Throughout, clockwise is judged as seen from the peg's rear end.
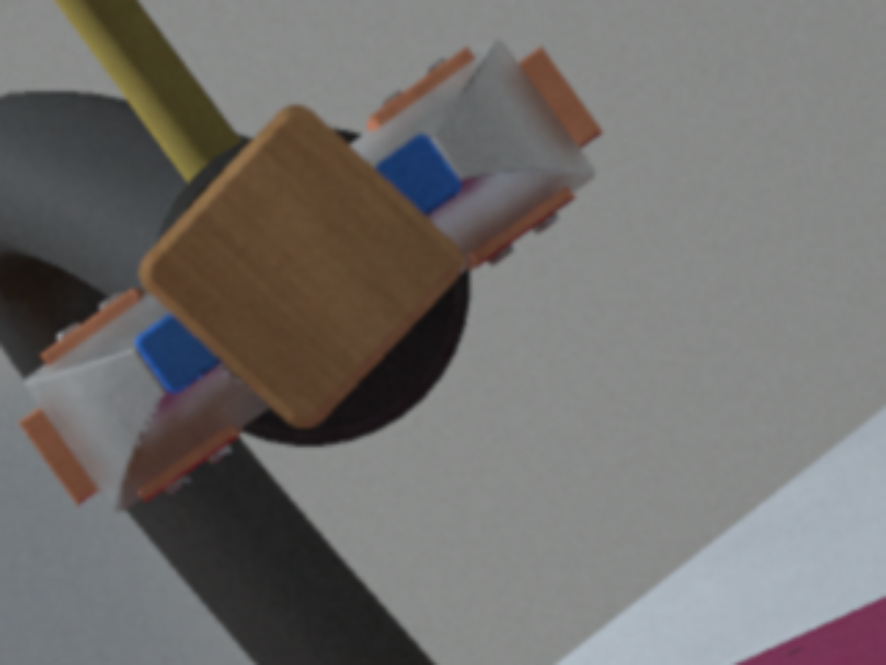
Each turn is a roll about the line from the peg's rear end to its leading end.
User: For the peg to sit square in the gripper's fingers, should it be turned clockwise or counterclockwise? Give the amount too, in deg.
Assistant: 11° counterclockwise
